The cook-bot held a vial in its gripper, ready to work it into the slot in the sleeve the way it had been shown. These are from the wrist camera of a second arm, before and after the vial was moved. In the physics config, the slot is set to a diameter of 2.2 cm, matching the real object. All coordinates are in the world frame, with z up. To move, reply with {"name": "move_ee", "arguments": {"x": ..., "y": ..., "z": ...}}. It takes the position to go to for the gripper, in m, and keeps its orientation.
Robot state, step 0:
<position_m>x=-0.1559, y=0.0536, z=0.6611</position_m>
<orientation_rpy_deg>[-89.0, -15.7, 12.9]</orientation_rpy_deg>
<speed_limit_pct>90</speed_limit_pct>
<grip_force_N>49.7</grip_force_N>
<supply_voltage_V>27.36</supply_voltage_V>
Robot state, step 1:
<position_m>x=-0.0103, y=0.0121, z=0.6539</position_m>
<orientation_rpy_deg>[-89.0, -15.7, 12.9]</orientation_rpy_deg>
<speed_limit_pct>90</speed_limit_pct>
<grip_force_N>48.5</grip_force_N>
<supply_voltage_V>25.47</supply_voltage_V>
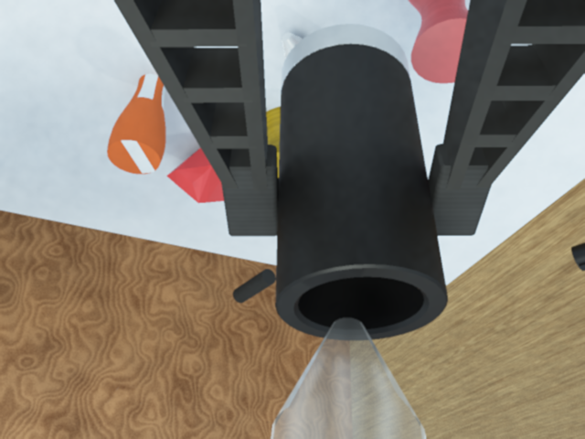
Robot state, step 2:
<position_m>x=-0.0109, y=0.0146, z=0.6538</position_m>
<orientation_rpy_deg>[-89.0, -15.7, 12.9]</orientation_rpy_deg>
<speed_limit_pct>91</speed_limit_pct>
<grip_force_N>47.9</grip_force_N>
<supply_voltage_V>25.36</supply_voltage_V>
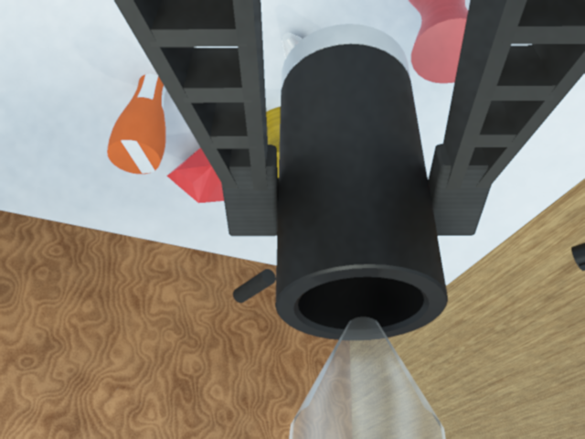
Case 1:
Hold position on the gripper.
{"name": "move_ee", "arguments": {"x": -0.0109, "y": 0.0146, "z": 0.6538}}

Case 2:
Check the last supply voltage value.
25.36 V

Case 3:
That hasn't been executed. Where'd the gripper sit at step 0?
x=-0.1559, y=0.0536, z=0.6611

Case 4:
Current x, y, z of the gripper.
x=-0.0109, y=0.0146, z=0.6538
